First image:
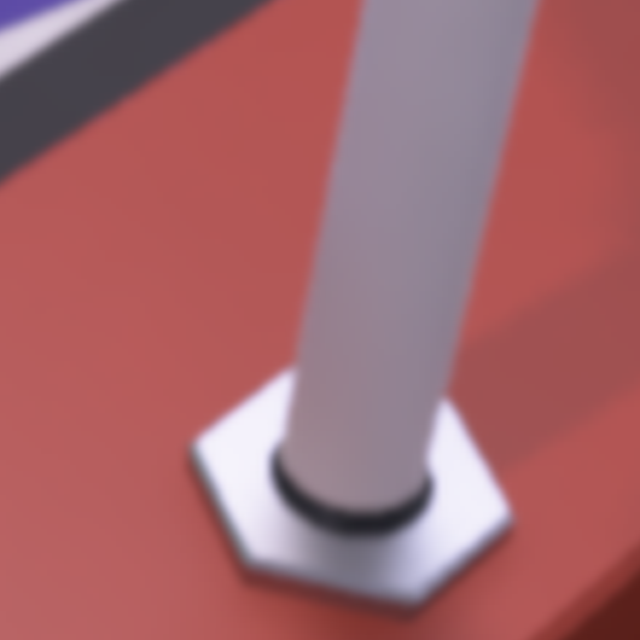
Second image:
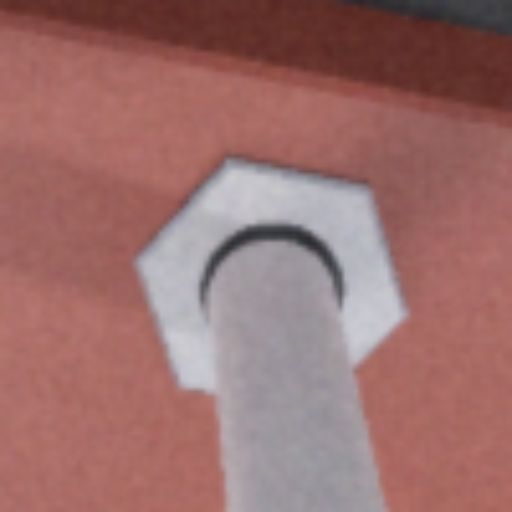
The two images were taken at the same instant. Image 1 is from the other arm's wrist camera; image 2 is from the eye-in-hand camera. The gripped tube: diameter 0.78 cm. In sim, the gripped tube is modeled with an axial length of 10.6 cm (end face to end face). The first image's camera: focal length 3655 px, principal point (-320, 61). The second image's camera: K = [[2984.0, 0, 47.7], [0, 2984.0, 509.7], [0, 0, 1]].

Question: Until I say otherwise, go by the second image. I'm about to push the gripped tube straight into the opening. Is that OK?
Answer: Yes. It's lined up and straight, so push it straight in.
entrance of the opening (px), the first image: (351, 476)
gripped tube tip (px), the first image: (353, 454)
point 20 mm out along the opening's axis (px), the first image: (410, 198)
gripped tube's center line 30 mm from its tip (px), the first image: (446, 18)
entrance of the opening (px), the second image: (272, 291)
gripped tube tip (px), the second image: (271, 301)
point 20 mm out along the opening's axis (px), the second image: (290, 401)
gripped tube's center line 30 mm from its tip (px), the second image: (301, 478)
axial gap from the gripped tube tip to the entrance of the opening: 0.14 cm
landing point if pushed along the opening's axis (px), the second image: (269, 294)
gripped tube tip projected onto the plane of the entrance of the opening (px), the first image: (349, 473)
